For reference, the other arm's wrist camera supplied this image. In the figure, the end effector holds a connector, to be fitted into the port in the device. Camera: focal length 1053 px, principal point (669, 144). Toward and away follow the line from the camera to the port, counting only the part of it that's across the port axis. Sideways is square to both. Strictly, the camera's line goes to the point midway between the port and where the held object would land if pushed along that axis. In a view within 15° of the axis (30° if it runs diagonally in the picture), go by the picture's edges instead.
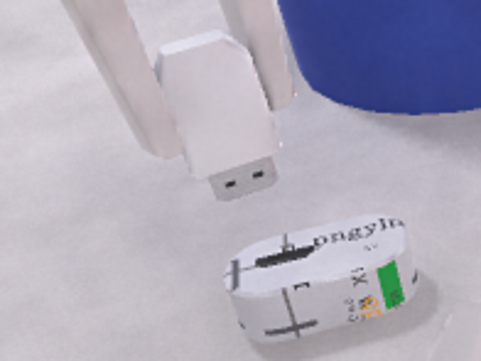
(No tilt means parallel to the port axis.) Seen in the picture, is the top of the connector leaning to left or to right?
left
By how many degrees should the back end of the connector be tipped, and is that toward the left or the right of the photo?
2°, toward the right.
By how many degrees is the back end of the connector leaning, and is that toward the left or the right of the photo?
2°, toward the left.
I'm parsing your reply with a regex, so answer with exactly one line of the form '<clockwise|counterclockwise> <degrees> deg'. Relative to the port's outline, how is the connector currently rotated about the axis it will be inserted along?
counterclockwise 9 deg
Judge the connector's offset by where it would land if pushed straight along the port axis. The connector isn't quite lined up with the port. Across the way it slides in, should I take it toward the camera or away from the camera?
away
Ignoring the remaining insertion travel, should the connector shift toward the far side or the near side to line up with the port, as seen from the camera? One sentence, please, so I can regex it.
It should shift toward the far side.
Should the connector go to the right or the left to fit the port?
It should go to the right.
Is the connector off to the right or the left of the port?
It's off to the left.
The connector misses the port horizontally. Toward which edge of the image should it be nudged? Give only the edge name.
right
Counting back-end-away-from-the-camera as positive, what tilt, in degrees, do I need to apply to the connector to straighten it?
3 degrees
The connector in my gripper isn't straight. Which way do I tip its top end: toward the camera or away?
Away from the camera.
